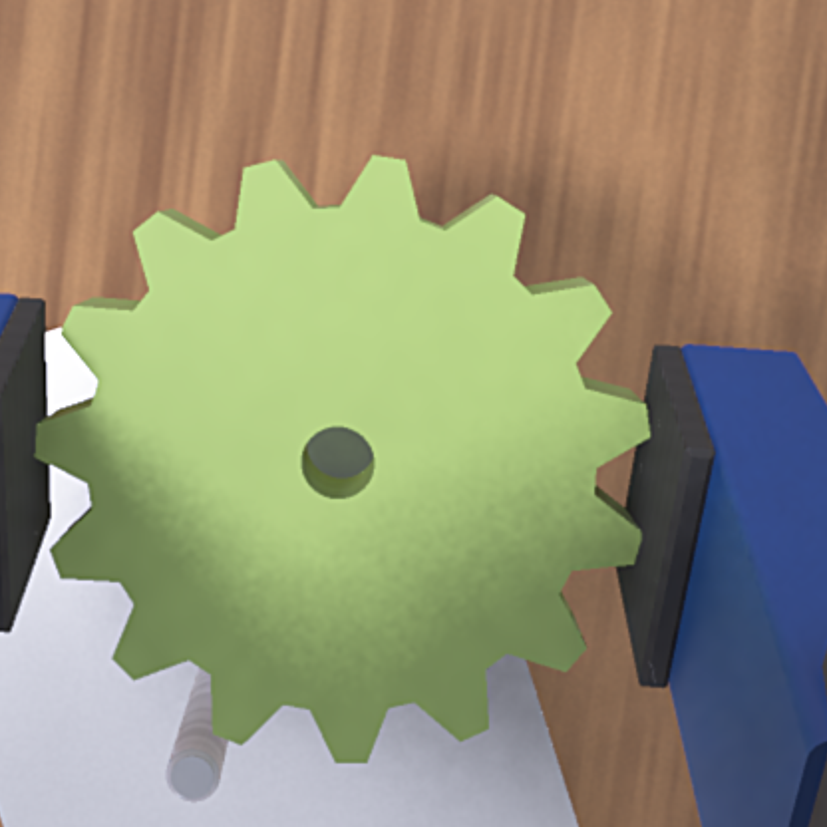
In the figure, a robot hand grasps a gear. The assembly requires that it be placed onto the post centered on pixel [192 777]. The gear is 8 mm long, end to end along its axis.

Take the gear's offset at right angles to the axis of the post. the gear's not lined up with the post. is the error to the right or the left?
to the right

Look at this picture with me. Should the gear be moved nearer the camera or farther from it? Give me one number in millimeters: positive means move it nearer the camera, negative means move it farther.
-37 mm
